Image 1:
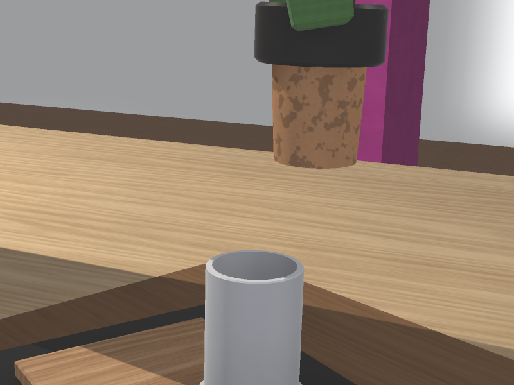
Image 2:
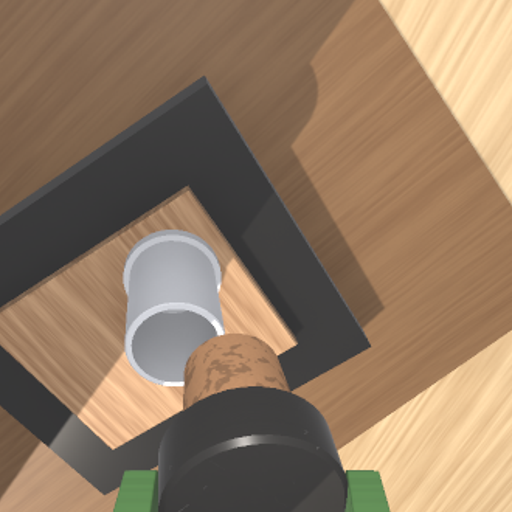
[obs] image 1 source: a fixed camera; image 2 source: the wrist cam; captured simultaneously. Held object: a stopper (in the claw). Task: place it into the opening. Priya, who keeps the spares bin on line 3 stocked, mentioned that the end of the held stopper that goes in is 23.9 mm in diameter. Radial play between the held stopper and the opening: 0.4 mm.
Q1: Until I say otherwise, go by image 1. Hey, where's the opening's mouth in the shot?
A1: (254, 265)
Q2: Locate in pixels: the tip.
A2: (314, 159)
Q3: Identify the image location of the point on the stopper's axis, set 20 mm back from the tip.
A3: (318, 83)
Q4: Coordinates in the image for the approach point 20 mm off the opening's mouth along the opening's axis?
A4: (256, 198)
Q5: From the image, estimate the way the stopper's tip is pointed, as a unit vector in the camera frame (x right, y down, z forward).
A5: [-0.03, 0.97, 0.24]
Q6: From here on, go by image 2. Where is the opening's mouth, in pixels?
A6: (176, 347)
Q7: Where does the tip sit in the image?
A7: (232, 373)
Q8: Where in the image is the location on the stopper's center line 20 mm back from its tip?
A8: (242, 433)
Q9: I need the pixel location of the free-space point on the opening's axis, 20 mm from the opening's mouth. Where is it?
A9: (178, 390)
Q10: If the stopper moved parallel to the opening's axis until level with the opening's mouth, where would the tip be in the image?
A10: (219, 299)
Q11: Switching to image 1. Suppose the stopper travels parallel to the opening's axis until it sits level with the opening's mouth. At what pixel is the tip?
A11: (309, 280)
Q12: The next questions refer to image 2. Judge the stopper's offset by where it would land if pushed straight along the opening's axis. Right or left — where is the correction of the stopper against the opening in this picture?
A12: Left
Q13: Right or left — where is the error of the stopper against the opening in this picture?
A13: Right
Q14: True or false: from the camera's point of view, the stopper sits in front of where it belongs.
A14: True
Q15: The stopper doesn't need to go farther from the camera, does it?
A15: Yes, it does.
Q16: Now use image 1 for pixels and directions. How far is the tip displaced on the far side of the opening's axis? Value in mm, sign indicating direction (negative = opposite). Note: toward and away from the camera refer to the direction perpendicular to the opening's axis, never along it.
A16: -11.2
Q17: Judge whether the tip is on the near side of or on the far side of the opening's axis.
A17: near side
